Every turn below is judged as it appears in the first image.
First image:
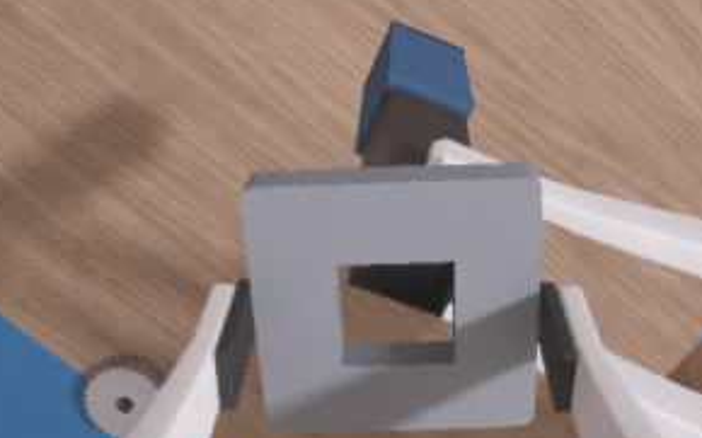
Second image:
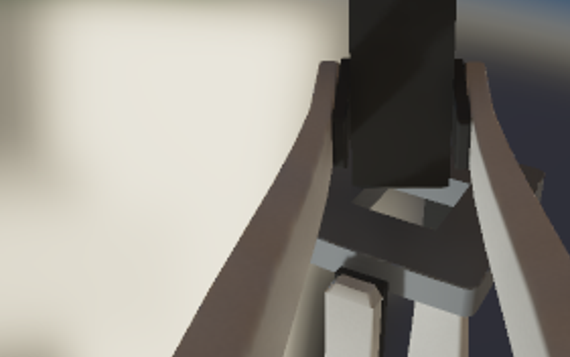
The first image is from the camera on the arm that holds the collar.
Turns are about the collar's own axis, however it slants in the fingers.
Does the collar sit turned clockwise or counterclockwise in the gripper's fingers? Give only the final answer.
counterclockwise
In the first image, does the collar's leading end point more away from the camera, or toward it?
away
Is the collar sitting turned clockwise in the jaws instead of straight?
no
